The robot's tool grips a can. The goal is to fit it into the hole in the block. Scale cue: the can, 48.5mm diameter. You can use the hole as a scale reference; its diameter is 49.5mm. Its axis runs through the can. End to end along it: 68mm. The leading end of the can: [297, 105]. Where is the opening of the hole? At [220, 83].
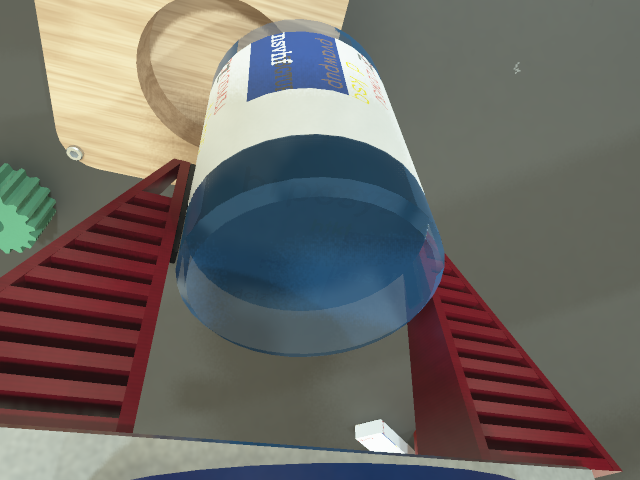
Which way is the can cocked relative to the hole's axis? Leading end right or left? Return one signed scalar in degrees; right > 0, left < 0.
-6
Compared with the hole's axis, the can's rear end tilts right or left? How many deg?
right, 6°
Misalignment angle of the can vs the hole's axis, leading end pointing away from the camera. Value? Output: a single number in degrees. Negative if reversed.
0
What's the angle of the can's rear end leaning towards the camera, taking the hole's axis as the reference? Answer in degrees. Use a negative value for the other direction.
0
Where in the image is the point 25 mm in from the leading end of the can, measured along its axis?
[301, 155]
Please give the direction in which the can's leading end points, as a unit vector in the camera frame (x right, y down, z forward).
[-0.08, -0.71, 0.70]
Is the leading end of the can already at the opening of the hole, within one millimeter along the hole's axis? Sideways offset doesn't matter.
no
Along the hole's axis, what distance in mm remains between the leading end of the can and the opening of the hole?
11 mm
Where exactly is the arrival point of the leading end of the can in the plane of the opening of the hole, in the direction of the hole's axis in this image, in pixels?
[299, 88]
